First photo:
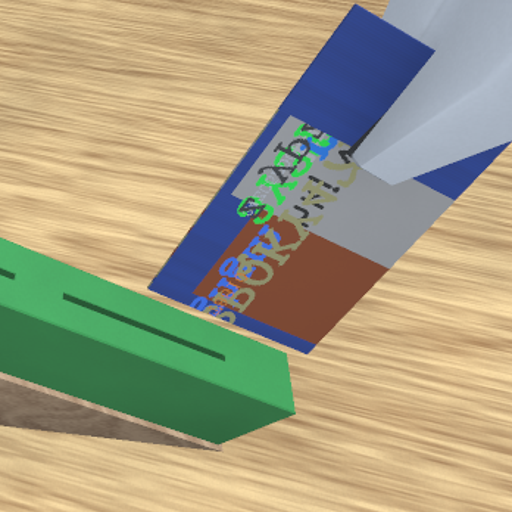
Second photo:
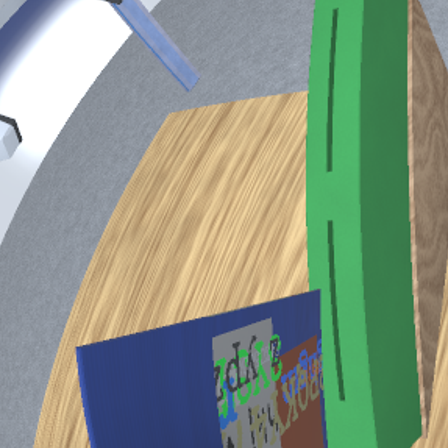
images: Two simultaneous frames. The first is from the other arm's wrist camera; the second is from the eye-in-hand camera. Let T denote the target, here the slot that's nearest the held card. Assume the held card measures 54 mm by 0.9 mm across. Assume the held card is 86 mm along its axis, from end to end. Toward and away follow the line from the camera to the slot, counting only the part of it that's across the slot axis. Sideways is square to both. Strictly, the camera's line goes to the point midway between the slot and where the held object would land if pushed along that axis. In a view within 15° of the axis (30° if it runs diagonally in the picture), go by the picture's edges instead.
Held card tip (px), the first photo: (229, 322)
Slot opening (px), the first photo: (148, 328)
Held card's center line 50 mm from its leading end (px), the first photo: (345, 185)
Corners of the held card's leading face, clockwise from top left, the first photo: (151, 289), (301, 351), (303, 353), (151, 291)
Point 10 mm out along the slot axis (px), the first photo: (168, 314)
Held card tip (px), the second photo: (322, 386)
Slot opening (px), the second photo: (334, 313)
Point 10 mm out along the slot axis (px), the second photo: (314, 318)
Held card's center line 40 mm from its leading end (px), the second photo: (269, 441)
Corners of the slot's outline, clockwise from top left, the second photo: (327, 222), (332, 222), (344, 399), (339, 398)
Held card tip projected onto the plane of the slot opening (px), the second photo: (346, 373)
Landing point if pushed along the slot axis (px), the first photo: (200, 340)
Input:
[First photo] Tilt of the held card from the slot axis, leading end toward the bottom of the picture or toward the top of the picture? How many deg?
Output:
Down, 15°
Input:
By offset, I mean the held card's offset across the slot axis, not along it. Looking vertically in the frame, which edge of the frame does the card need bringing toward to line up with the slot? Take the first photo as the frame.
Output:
The top edge
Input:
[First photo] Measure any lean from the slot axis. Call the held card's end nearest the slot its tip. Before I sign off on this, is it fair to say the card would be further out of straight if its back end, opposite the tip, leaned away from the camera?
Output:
Yes
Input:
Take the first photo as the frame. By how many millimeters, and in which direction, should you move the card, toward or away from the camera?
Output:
15.3 mm toward the camera
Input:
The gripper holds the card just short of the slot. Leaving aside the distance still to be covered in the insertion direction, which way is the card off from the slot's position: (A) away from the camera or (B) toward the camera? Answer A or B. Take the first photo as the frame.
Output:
A
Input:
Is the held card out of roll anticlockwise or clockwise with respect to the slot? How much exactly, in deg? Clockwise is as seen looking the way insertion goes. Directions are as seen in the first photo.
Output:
Clockwise, 2°
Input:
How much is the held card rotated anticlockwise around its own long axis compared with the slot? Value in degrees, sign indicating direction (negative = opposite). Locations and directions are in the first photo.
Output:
-2
